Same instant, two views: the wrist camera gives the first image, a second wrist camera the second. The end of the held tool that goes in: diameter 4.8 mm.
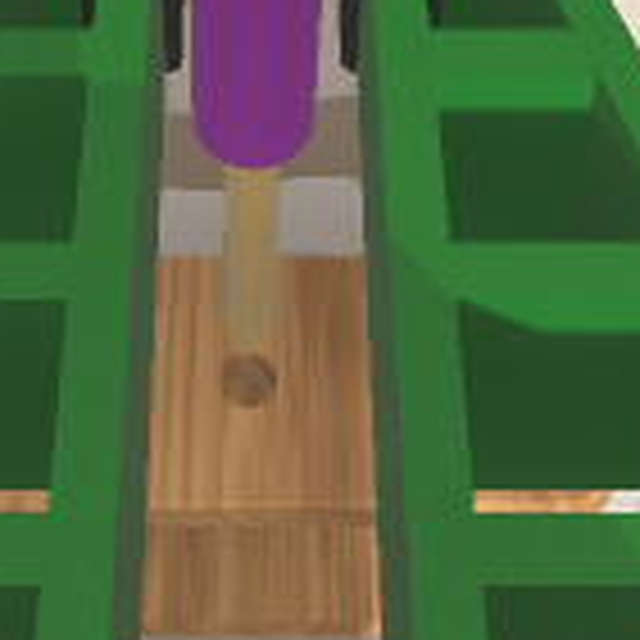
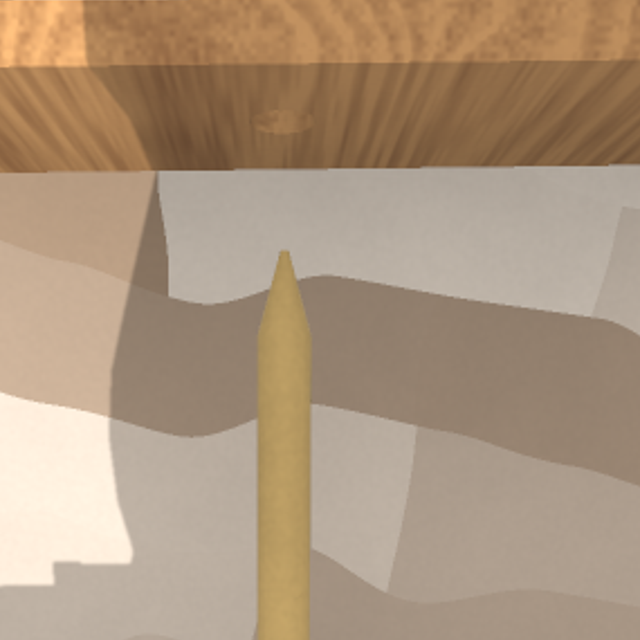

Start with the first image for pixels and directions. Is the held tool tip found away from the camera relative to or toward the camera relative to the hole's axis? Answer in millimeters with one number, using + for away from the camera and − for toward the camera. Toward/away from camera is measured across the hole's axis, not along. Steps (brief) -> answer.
The first image: leading end at (247, 351), hole at (247, 380)
The second image: leading end at (284, 250), hole at (283, 122)
Let g be the gap along the axis, d the offset away from the first image's camera, and s the offset to the right in the first image
s ≈ 0.0 mm
In the first image it looks 2.5 mm out along the axis: 0.47 g + 0.88 d = 2.5
In the second image it looks 9.7 mm out along the axis: 0.95 g + 0.31 d = 9.7
Solving: g = 11.2 mm, d = -3.2 mm
=> -3.2

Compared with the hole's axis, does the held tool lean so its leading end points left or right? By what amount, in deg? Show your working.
Leading end at (247, 351)
50 mm back along its center line: (255, 41)
If it were straight, that would be at (244, 26)
The difference has a component of 10.6 px right
At about 12.64 px/mm, that's 10.6 / 12.64 = 0.8 mm
Its back end leans asin(0.8 / 50) = 1° that way, so its leading end points left
=> 1 degree left

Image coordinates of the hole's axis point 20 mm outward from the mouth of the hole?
(246, 273)

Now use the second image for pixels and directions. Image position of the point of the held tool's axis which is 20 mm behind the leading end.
(283, 487)

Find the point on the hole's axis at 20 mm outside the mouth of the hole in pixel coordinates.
(286, 361)

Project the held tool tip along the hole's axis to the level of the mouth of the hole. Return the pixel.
(282, 109)

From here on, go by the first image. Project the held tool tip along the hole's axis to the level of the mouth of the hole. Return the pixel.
(248, 409)
